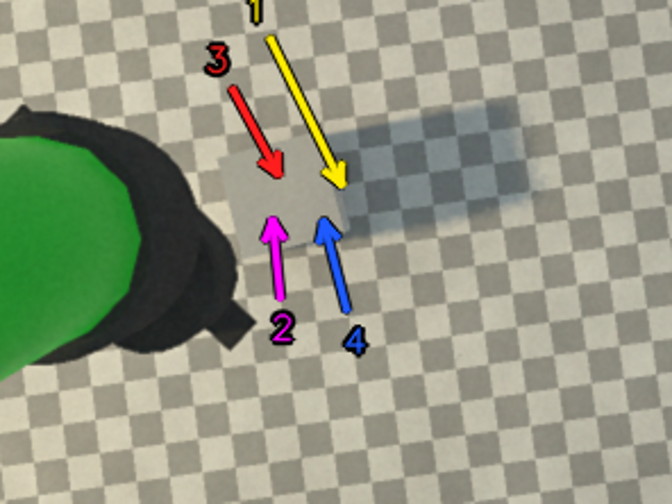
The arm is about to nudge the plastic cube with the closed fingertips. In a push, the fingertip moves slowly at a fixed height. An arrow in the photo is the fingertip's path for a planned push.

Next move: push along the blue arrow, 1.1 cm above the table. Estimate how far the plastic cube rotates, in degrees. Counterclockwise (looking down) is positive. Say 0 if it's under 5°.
18
